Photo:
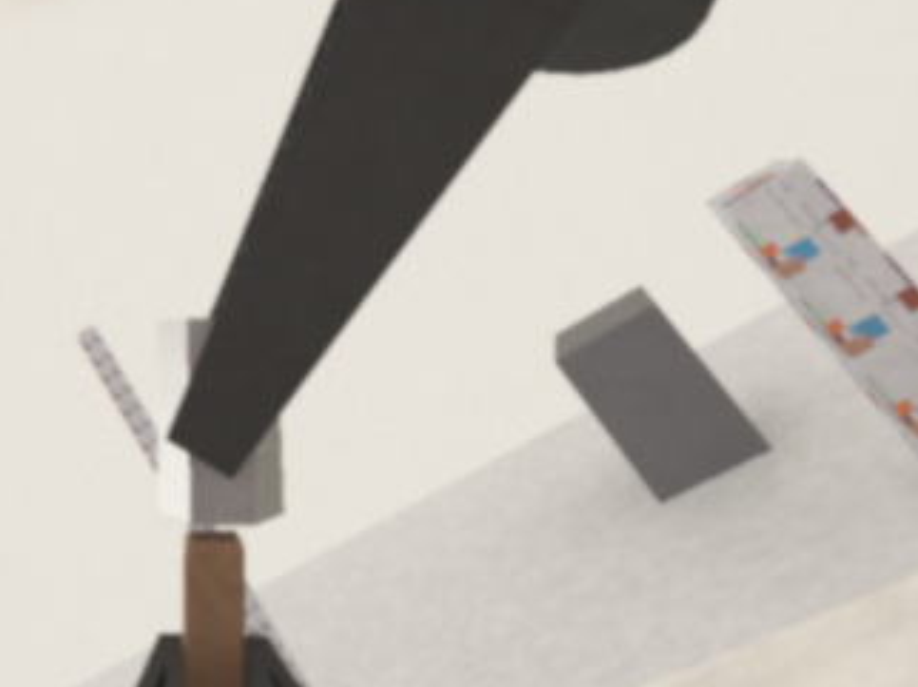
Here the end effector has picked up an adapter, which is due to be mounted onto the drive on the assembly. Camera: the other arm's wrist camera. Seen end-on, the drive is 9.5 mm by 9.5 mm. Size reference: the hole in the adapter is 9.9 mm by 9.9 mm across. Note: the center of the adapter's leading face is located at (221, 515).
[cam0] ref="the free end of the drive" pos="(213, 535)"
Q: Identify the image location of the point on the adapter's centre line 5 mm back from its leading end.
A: (220, 483)
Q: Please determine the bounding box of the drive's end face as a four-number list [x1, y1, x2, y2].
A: [188, 529, 240, 542]
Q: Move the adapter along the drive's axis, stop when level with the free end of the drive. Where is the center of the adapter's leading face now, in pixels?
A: (221, 532)
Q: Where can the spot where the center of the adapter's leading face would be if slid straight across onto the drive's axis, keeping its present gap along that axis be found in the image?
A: (213, 518)
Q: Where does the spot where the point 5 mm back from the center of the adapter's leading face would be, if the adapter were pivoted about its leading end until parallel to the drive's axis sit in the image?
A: (221, 483)
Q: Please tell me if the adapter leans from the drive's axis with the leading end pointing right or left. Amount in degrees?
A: 2 degrees right
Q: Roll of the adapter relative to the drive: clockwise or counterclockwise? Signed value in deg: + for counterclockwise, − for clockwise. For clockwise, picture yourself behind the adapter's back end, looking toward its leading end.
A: -32
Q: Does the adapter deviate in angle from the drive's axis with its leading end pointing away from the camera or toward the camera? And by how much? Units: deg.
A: 1 degree toward
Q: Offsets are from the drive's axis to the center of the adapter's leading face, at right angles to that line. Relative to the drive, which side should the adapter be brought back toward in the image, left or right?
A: Left
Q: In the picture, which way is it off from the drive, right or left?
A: right
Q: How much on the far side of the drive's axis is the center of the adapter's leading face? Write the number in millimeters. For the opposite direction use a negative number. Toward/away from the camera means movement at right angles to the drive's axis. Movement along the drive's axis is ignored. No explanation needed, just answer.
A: 2.8
